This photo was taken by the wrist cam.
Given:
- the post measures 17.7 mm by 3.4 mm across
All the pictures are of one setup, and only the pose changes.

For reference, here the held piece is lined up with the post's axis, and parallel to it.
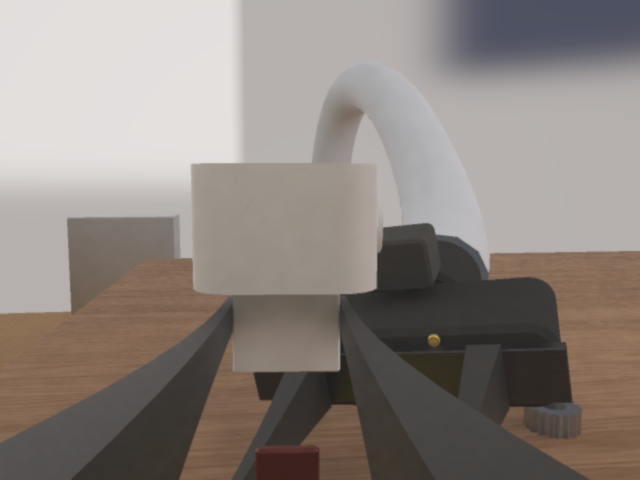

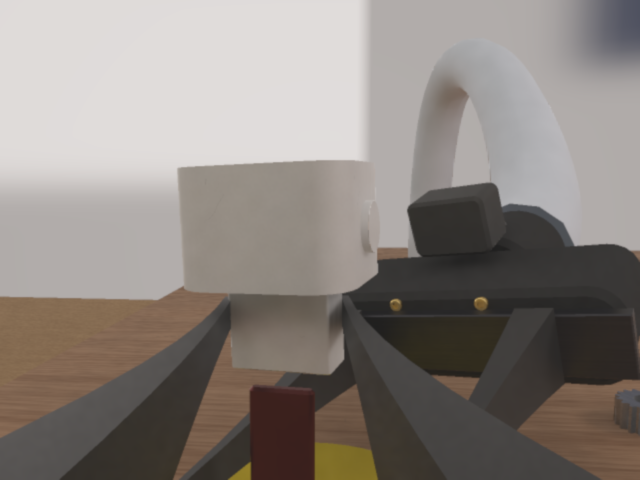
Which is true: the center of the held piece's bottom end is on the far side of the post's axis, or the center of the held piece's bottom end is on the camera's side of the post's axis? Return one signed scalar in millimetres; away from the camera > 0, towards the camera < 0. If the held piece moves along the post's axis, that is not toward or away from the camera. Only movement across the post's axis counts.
5.2

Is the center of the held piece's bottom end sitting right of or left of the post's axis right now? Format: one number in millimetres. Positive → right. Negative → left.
1.8
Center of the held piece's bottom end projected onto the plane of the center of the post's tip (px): (288, 380)

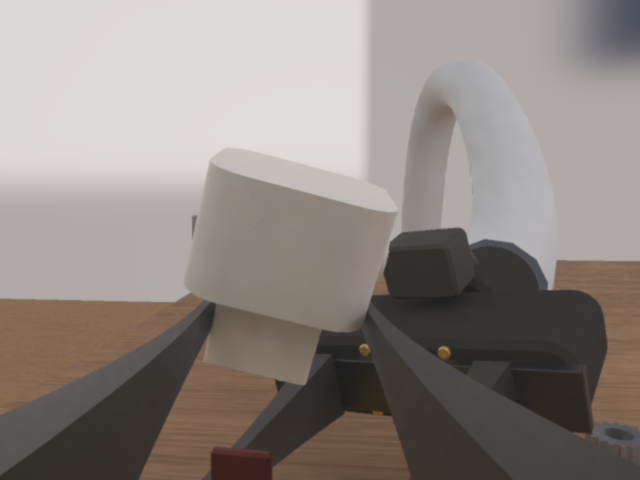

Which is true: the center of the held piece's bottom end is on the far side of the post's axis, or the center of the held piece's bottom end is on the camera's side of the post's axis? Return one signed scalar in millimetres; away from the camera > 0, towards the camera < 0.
1.7

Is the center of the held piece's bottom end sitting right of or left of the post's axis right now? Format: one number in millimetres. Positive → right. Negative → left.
4.6
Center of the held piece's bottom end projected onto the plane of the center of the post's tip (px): (257, 446)

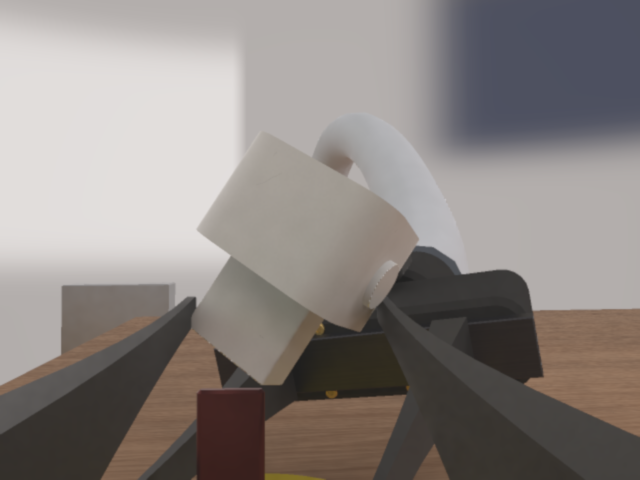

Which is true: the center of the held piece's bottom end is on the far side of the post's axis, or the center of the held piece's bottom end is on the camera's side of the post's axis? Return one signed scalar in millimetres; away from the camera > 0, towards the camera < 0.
3.5

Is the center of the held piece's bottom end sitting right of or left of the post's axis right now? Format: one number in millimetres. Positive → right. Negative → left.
0.7
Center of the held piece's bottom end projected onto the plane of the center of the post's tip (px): (233, 385)

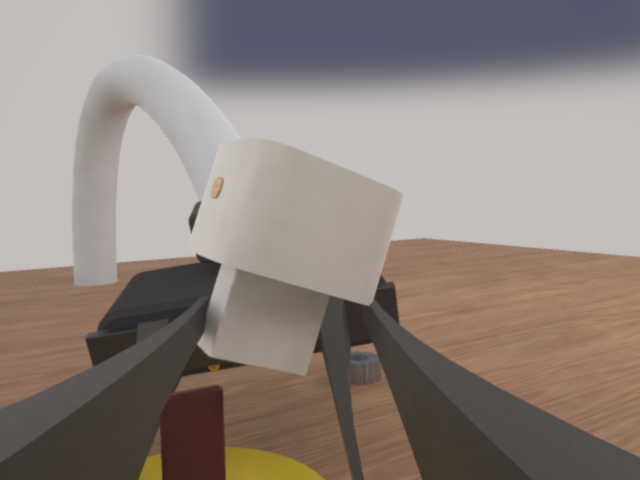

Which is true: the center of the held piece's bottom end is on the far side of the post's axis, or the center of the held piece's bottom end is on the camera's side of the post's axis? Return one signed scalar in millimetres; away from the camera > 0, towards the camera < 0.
-6.2

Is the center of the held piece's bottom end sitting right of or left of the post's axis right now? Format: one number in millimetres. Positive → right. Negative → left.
16.1
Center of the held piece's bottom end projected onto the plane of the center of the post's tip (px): (252, 393)
